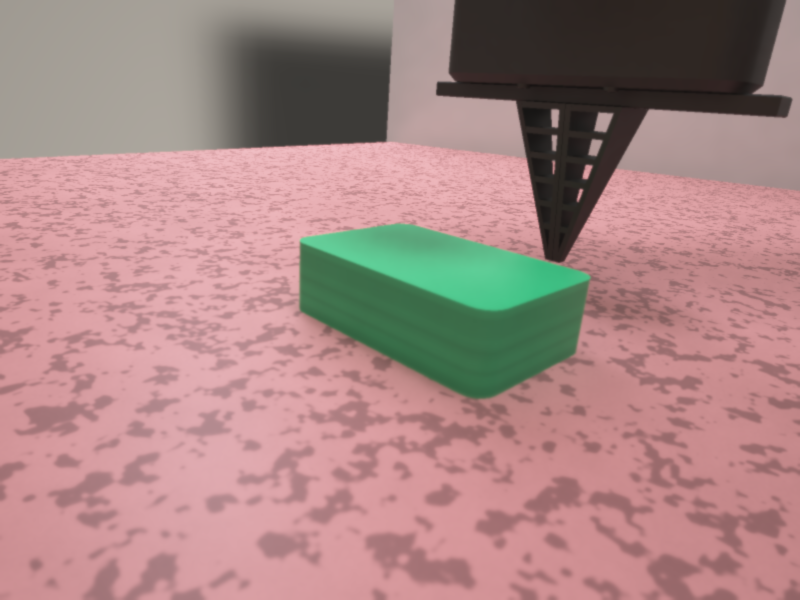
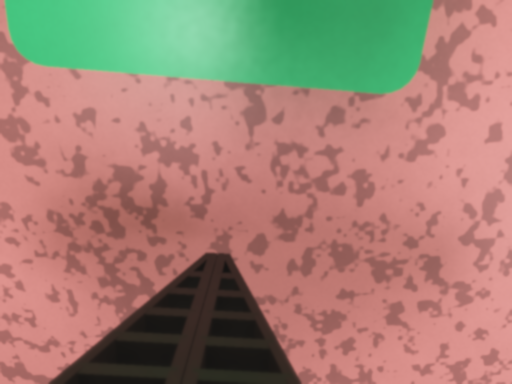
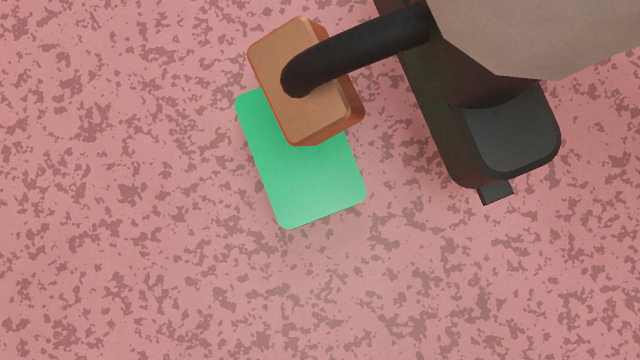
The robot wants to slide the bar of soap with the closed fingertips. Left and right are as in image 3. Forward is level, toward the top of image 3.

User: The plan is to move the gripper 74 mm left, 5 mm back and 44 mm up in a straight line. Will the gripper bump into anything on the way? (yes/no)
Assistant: no
